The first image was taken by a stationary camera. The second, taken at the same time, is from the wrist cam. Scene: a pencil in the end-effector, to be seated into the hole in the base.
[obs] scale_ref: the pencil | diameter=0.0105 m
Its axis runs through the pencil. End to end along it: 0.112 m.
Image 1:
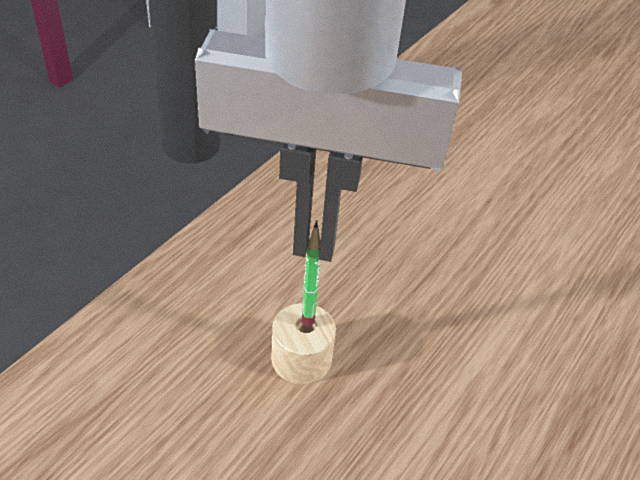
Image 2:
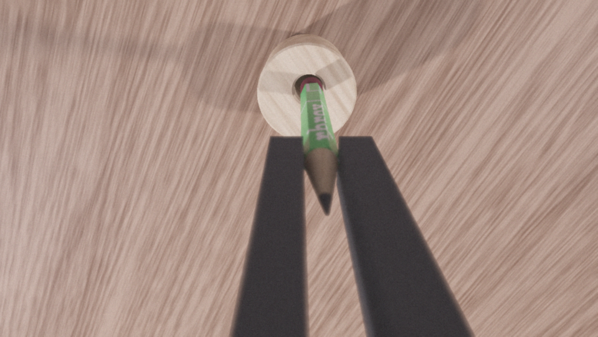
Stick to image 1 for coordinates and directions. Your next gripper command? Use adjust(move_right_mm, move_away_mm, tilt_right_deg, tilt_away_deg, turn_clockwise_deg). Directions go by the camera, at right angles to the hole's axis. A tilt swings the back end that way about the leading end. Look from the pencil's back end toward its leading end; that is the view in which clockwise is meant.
adjust(-1.3, -1.4, 0, 0, 0)
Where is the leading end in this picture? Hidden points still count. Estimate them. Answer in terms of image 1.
(308, 321)
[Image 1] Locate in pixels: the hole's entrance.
(306, 324)
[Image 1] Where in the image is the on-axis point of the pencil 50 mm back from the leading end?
(311, 279)
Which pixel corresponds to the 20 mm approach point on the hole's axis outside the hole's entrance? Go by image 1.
(307, 308)
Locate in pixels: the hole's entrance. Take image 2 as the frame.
(308, 89)
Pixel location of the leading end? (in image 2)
(311, 87)
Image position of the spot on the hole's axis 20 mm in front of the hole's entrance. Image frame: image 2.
(310, 100)
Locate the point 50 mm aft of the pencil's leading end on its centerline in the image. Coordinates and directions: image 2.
(315, 119)
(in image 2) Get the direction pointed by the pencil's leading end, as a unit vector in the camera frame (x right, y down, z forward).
[0.00, -0.43, 0.90]
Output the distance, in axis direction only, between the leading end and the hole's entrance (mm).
2.4 mm
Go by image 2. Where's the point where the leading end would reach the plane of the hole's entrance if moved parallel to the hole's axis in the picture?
(311, 86)
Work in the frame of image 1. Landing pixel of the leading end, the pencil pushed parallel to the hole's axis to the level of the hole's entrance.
(307, 323)
